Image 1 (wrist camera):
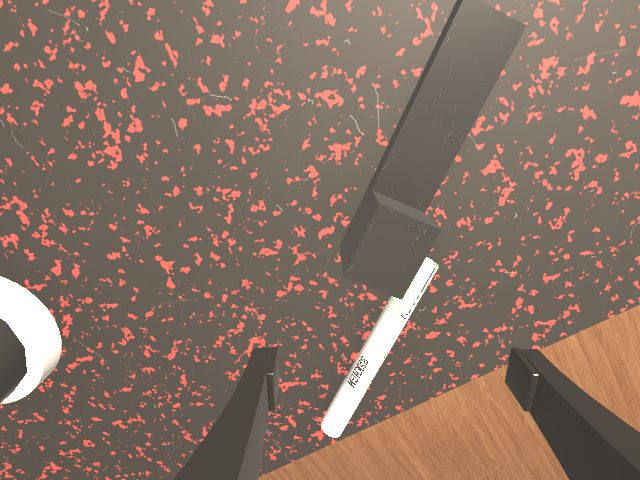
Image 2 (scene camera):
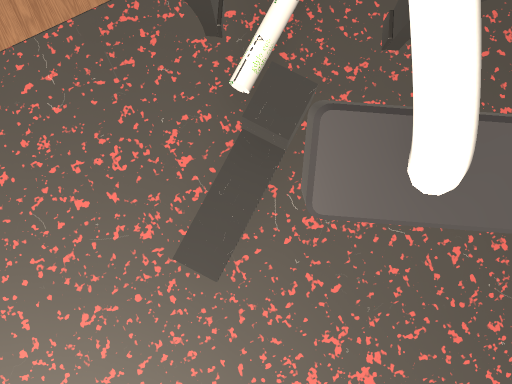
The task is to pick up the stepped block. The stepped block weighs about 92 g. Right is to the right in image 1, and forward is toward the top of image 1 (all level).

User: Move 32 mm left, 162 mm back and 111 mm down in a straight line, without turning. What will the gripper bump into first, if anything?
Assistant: The table
